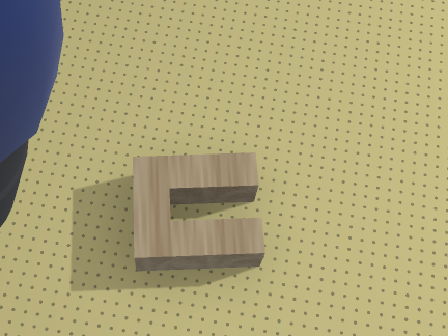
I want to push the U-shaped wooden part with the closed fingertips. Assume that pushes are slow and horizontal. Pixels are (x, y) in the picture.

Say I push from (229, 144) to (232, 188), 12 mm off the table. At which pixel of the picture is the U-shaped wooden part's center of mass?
(191, 211)

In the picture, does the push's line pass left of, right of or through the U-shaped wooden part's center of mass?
Right of it

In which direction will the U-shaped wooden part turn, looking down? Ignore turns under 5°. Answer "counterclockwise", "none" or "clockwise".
clockwise
